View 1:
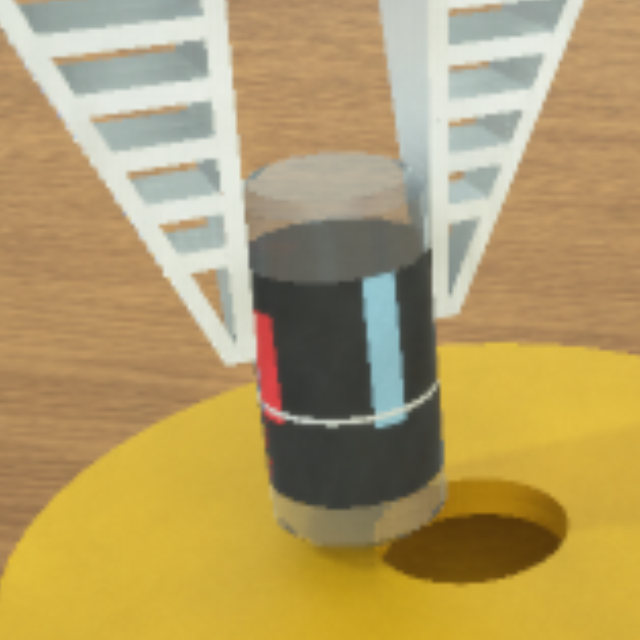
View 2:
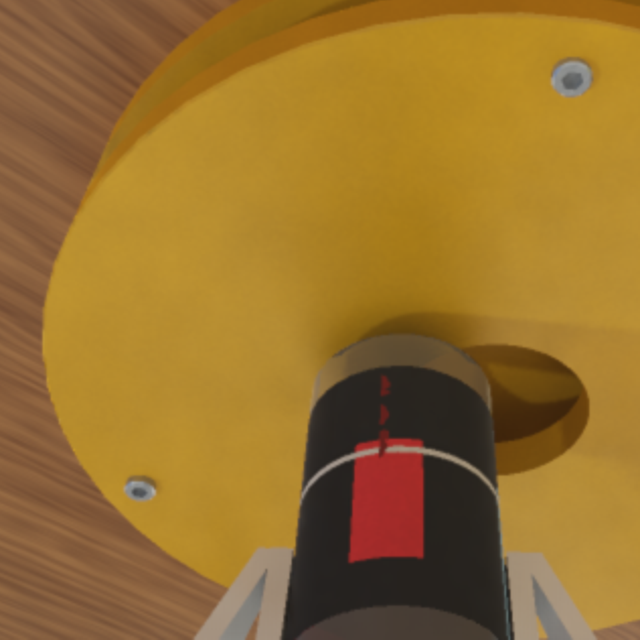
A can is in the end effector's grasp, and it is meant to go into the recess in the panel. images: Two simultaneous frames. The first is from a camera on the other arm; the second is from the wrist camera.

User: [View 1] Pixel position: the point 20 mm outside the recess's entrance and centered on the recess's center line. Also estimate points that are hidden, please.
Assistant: [463, 413]

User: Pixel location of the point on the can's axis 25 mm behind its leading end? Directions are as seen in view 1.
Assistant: [347, 362]

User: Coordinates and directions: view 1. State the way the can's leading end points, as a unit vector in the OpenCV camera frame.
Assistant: [0.00, 0.91, 0.41]

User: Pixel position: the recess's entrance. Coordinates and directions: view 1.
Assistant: [471, 528]

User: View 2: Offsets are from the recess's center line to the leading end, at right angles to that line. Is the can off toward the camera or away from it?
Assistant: toward

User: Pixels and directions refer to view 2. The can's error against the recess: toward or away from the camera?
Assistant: Toward

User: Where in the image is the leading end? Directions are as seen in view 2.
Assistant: [401, 388]

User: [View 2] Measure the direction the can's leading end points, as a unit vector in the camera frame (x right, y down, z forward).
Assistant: [-0.01, -0.57, 0.82]

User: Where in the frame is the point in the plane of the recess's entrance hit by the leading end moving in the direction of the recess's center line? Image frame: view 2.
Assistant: [401, 372]

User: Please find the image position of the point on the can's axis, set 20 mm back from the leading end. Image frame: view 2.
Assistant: [399, 503]

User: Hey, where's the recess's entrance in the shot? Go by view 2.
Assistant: [492, 413]

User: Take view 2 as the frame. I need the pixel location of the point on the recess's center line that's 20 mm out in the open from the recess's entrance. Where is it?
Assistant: [500, 525]

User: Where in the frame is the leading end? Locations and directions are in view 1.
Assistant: [361, 509]

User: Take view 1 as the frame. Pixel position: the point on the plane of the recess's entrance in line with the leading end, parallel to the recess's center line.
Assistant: [363, 527]
